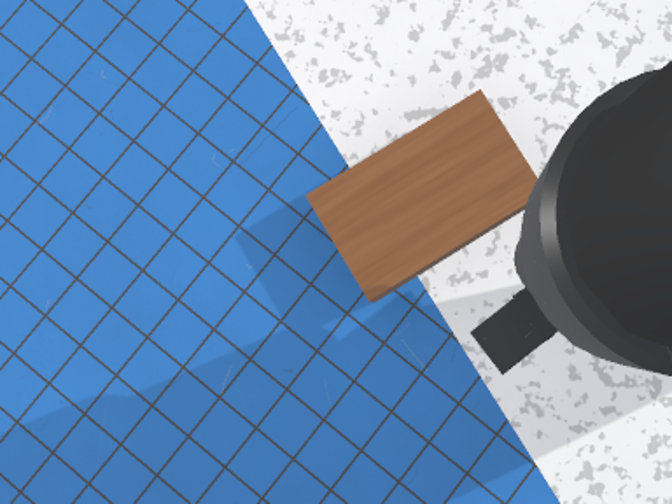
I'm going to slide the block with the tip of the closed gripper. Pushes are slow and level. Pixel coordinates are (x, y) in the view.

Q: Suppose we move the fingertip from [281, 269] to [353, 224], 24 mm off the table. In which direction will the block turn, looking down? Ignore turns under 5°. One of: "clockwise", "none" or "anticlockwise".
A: none
